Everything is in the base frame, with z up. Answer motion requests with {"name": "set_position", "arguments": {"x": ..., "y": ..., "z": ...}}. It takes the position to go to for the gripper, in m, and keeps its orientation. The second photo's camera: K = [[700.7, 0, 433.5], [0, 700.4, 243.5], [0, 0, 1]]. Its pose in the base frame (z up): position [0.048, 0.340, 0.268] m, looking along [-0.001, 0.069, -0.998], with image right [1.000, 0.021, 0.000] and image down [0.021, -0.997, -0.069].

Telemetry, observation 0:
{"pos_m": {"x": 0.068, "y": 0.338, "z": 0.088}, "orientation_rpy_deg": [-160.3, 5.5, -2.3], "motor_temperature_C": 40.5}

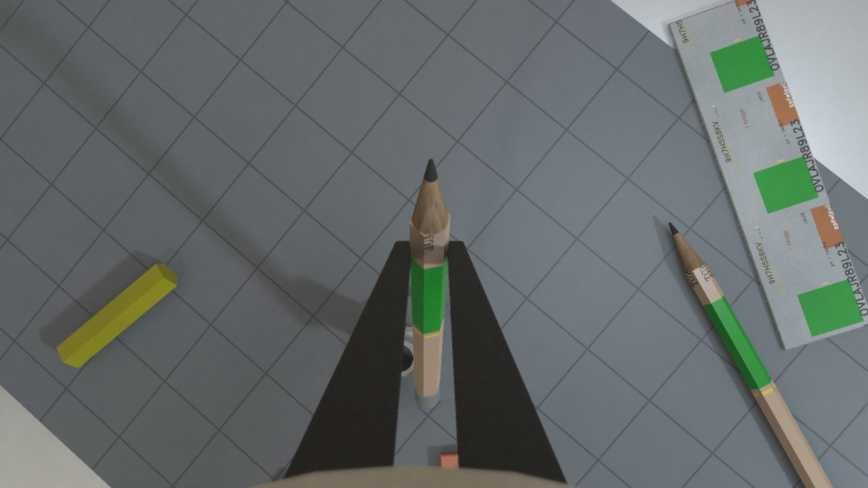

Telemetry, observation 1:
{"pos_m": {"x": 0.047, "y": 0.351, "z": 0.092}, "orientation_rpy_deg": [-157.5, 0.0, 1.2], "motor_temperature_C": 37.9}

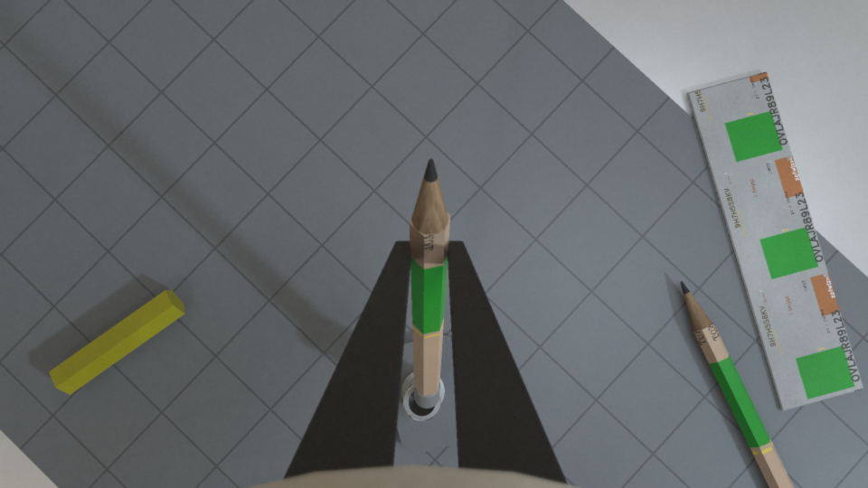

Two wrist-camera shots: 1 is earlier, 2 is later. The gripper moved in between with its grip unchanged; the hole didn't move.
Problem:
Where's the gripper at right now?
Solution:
{"x": 0.047, "y": 0.351, "z": 0.092}
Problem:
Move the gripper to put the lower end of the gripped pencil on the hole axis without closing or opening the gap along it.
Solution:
{"name": "set_position", "arguments": {"x": 0.045, "y": 0.348, "z": 0.092}}
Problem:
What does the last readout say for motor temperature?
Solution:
37.9 C
